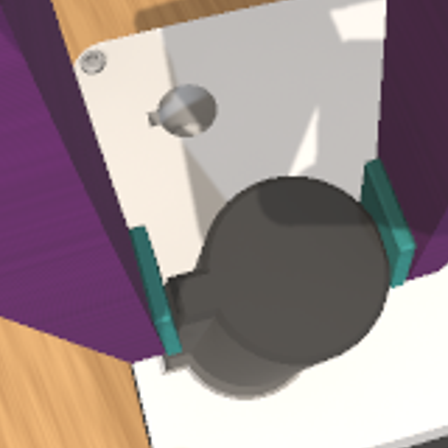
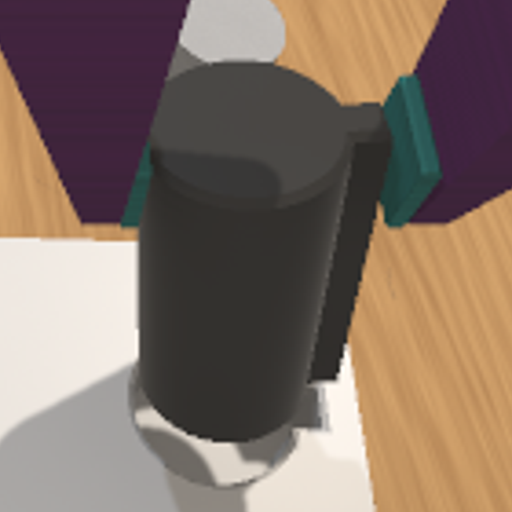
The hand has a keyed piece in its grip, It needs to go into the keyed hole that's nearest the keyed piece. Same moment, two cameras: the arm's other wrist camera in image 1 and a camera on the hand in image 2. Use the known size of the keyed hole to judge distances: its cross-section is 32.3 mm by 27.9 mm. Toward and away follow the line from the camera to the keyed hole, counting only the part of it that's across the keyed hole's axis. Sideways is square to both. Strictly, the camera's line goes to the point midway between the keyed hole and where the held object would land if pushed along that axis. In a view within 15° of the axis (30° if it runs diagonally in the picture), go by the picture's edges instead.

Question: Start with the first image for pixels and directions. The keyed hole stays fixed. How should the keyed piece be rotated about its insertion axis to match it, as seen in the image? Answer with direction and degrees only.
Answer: clockwise 2 degrees
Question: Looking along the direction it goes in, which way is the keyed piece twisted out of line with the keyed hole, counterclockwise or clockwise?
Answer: It's twisted 2° counterclockwise out of line.
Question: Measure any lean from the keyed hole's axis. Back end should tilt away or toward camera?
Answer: away
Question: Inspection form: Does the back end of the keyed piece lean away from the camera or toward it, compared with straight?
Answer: The back end leans 9° toward the camera.
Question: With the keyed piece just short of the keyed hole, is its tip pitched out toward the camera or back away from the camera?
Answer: Back away from the camera
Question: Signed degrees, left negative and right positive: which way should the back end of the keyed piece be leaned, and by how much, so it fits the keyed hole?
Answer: -8°
